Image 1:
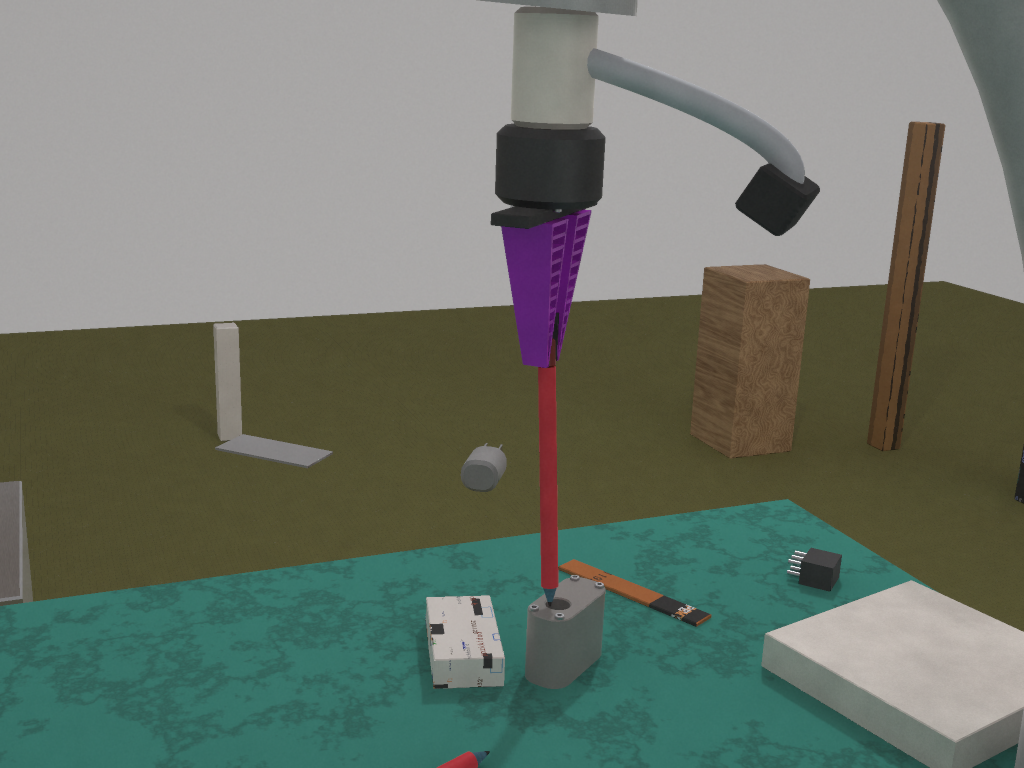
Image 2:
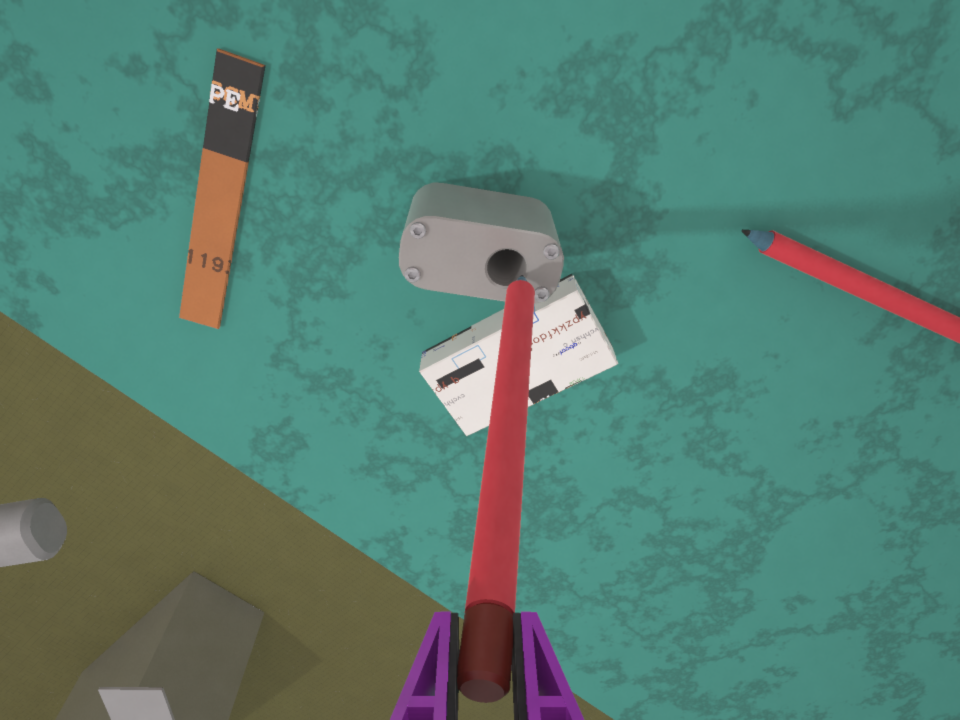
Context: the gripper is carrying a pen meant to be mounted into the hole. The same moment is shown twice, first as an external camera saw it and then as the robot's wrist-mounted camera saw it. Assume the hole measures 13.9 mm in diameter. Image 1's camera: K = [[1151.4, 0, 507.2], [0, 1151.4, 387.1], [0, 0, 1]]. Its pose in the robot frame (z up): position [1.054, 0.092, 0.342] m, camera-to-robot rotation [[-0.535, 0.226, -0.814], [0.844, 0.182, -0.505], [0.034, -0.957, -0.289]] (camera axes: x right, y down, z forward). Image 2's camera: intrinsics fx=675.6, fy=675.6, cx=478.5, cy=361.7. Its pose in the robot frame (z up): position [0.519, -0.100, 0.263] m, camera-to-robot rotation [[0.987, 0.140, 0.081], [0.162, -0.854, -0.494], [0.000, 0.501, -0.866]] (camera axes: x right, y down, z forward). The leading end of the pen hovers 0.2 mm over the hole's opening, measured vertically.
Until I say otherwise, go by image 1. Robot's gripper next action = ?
Tilt the pen's back end 3° to the right and 7° nearer to the camera, pivoting on its leading end. Move the pen 4.3 mm to the right and 4.3 mm further from the camera. Then push it straight in.
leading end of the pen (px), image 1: [550, 606]
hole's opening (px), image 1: [557, 603]
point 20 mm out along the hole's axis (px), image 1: [559, 570]
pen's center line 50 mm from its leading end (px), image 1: [548, 519]
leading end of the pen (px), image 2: [522, 275]
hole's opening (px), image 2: [506, 268]
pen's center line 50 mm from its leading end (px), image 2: [514, 358]
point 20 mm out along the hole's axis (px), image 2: [509, 292]
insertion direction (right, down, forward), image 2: [0.00, -0.50, 0.87]
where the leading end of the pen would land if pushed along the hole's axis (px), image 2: [522, 275]
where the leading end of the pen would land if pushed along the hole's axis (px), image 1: [550, 606]
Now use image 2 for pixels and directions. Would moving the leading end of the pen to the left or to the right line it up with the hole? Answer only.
left
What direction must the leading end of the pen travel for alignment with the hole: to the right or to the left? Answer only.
left
